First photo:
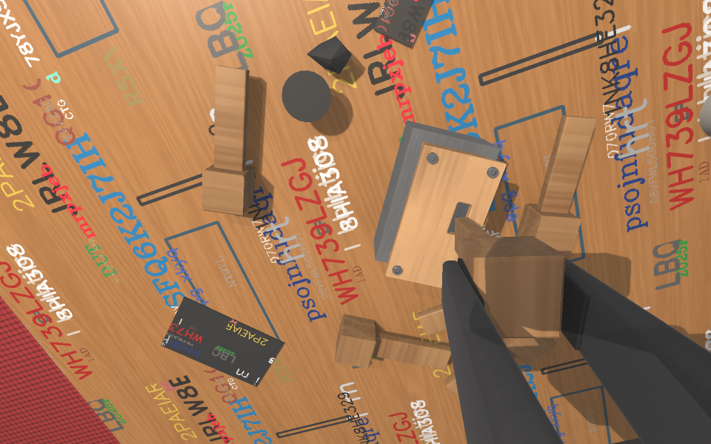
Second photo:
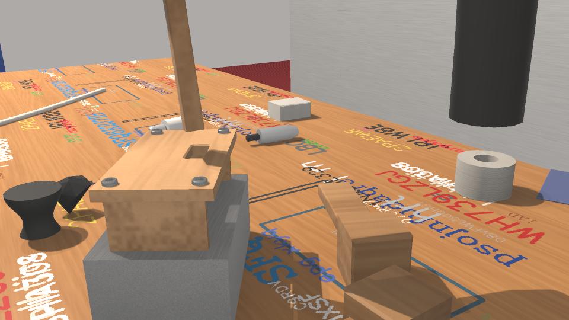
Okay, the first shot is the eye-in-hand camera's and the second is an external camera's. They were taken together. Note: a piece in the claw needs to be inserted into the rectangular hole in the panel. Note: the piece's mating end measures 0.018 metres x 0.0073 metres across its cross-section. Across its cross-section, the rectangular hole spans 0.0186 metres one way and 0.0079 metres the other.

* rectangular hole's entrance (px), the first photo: (459, 220)
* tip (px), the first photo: (462, 234)
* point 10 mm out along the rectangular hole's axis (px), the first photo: (464, 227)
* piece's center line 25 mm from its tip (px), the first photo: (472, 246)
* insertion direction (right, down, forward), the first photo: [0.02, -0.37, 0.93]
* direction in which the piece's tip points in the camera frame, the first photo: [0.09, -0.19, 0.98]
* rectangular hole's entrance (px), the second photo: (197, 151)
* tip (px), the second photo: (193, 129)
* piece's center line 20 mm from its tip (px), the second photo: (185, 80)
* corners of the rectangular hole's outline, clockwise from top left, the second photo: (192, 144), (210, 144), (203, 158), (183, 158)
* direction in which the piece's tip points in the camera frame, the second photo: [0.13, 0.98, 0.15]
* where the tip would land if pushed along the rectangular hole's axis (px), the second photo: (195, 154)
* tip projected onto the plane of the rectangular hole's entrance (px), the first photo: (457, 226)

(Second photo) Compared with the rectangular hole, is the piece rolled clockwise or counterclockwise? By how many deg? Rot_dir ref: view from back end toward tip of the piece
17 deg counterclockwise

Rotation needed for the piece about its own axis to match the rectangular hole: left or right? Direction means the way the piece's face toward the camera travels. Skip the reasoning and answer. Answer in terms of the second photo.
left

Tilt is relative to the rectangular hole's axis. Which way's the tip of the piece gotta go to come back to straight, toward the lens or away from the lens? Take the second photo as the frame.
Away

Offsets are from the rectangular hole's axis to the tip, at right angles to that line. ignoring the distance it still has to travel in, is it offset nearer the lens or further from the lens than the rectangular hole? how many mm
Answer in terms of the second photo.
nearer the lens, 3.9 mm

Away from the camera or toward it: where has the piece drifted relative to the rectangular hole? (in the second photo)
Toward it

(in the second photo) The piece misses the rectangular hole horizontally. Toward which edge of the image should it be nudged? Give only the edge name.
right

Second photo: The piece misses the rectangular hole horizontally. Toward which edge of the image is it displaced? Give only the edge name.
left

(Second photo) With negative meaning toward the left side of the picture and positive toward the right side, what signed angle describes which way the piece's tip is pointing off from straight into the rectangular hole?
+4°
